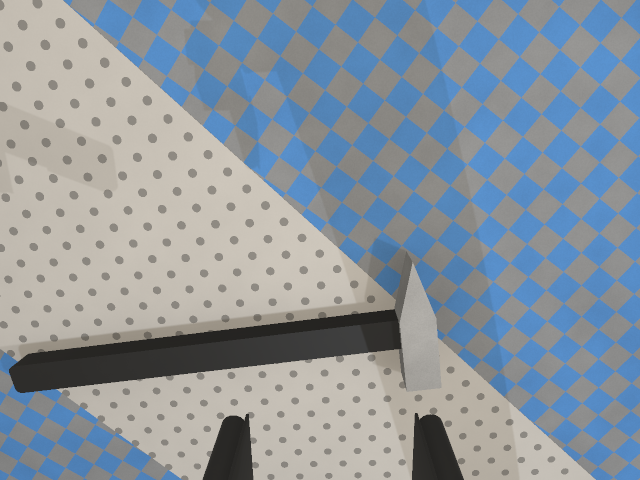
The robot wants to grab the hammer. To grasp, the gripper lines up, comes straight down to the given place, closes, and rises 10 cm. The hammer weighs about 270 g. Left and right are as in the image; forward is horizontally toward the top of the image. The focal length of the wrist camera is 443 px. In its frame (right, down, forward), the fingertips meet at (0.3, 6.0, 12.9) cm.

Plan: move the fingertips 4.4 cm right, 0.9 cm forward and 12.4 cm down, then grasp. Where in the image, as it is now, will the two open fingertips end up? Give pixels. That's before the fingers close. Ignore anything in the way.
(366, 274) and (451, 273)

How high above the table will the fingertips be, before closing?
2.6 cm

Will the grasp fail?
Yes

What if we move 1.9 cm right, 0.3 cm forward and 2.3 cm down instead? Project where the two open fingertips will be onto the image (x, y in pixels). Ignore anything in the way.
(319, 391) and (459, 390)
